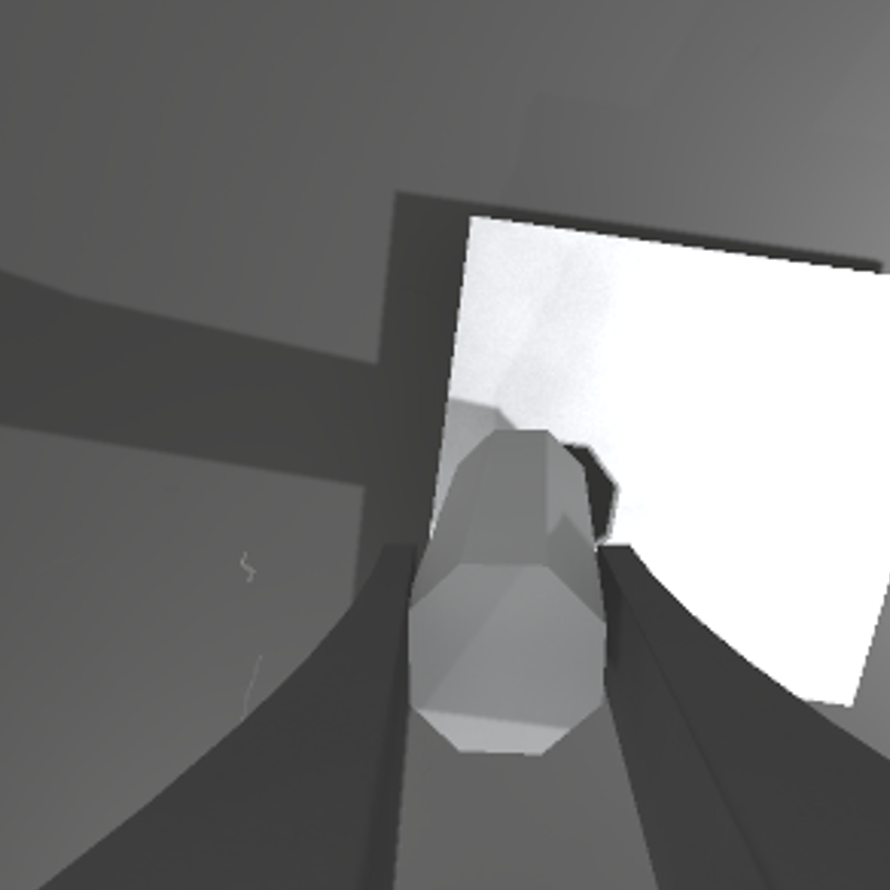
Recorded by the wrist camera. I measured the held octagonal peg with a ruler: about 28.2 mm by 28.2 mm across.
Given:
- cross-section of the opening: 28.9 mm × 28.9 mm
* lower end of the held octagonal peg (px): [519, 491]
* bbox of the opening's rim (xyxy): [489, 442, 614, 562]
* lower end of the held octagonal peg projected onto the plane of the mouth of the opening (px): [519, 477]
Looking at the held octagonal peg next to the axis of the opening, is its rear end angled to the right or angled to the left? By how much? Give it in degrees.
left, 1 degree
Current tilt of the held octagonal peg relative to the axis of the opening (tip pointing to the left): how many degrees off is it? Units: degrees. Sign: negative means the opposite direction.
-1
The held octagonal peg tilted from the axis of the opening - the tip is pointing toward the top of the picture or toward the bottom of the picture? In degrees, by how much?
0 degrees
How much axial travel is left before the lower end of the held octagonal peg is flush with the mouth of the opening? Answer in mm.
Can't tell exactly at this size: roughly 0 to 19 mm. A closer look would help.
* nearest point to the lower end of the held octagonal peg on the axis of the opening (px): [553, 519]
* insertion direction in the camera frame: [0.06, -0.34, 0.94]
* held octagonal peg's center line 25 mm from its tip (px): [516, 521]
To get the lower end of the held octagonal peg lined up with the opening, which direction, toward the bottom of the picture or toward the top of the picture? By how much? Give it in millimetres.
down, 6 mm
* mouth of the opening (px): [551, 503]
